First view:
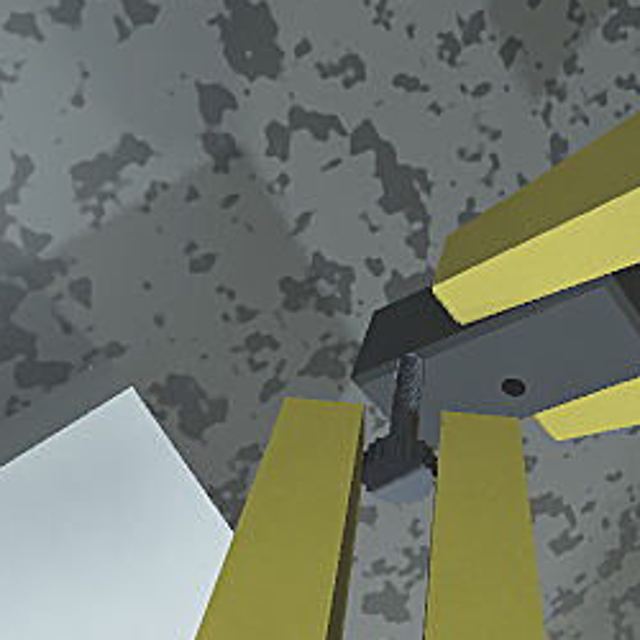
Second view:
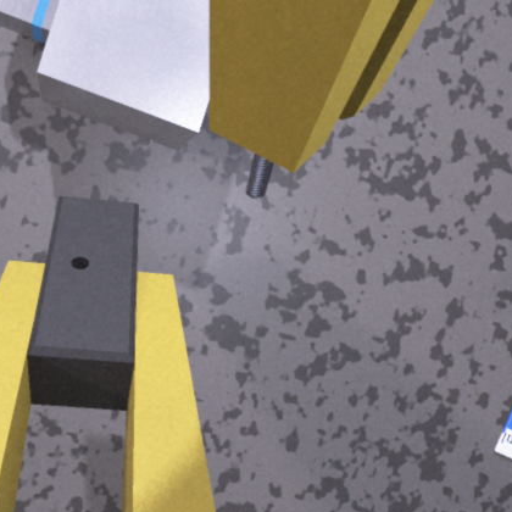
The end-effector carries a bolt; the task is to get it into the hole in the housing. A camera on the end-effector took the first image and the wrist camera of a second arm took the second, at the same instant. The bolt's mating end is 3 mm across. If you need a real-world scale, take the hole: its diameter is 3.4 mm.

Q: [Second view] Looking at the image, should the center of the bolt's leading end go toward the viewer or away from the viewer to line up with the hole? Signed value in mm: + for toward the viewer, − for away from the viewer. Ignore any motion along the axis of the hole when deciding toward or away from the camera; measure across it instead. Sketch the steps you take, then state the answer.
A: The second view: leading end at [255, 192], hole at [80, 263]
The first view: leading end at [411, 363], hole at [513, 387]
Let g be the gap along the axis, d the offset away from the second view's camera, and s the offset to the right in the second view
s ≈ 26.2 mm
In the second view it looks 11.2 mm out along the axis: 0.72 g + 0.68 d - 0.13 s = 11.2
In the first view it looks -11.1 mm across the axis (right is positive): -0.82 d - 0.57 s = -11.1
Solving: g = 24.7 mm, d = -4.7 mm
Answer: -4.7
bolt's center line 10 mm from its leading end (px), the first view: [403, 431]
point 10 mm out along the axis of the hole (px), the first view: [502, 439]
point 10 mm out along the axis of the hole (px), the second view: [81, 221]
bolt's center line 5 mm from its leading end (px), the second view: [262, 165]
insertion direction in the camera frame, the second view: [-0.11, 0.68, 0.72]
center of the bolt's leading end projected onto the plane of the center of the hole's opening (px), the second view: [218, 305]
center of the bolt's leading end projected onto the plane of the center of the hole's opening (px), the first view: [453, 227]
